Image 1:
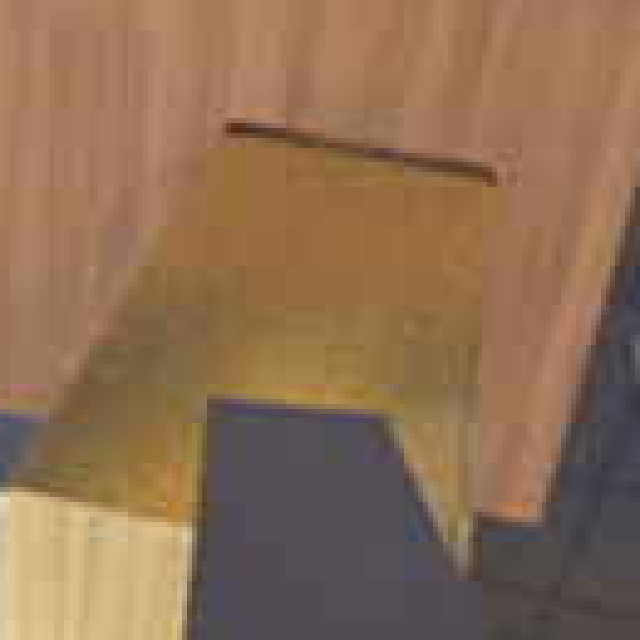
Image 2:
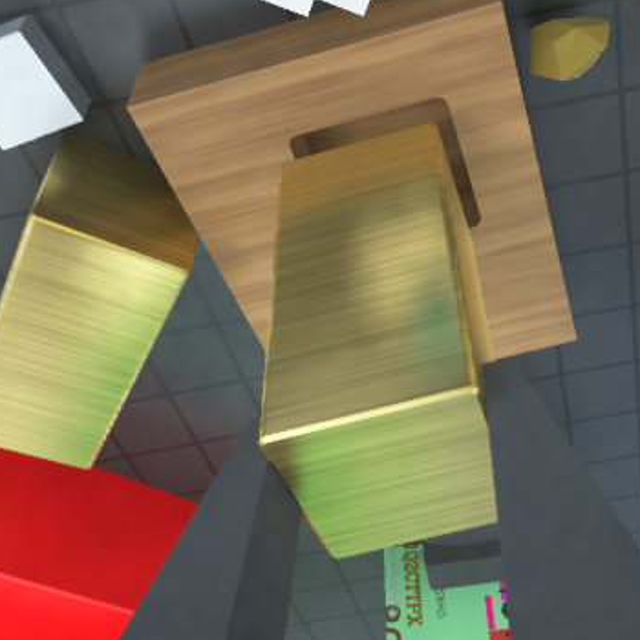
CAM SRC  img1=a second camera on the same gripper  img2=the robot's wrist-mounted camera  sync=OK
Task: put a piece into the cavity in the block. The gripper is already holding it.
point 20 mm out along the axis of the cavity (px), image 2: [392, 232]
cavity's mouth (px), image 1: [337, 269]
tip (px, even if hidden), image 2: [380, 206]
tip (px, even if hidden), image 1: [334, 280]
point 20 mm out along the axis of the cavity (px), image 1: [317, 333]
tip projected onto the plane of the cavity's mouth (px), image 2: [379, 185]
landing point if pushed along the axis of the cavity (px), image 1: [342, 254]
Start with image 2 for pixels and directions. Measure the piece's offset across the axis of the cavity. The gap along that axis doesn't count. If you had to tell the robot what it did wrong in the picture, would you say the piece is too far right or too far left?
I'd say it's too far left.
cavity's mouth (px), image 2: [389, 183]
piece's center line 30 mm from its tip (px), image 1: [299, 393]
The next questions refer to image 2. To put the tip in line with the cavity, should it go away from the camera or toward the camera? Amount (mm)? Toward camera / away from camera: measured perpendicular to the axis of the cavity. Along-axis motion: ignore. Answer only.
0 mm
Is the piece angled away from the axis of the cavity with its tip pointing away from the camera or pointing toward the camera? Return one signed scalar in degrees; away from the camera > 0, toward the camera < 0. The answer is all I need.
+0.1
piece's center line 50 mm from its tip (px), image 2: [390, 352]
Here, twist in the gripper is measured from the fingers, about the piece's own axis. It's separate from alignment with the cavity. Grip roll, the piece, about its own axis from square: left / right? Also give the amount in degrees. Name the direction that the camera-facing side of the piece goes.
0.0 degrees
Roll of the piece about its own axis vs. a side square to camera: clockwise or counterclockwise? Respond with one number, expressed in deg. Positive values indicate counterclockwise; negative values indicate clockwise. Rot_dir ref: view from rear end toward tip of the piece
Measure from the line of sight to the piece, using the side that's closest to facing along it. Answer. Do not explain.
+14.3
